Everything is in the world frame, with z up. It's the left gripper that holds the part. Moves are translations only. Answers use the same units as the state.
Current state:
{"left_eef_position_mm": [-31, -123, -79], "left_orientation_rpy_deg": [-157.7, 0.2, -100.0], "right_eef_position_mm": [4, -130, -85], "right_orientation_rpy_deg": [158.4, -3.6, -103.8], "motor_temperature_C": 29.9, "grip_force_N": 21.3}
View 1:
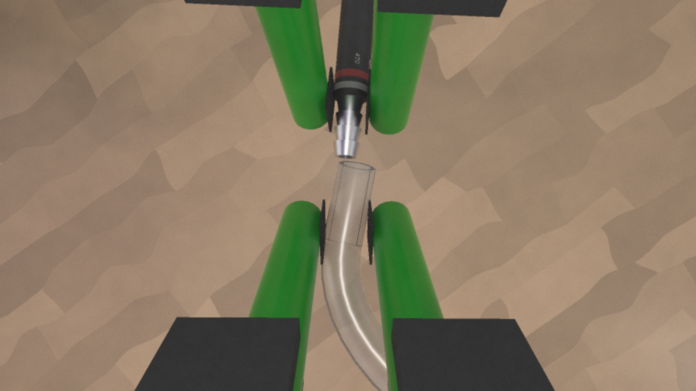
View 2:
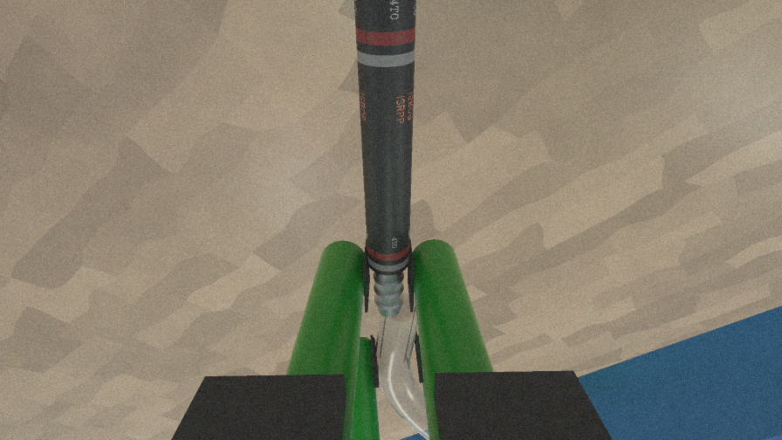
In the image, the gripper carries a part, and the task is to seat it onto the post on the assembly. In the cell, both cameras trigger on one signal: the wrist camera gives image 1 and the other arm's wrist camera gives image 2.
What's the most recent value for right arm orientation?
[158.4, -3.6, -103.8]
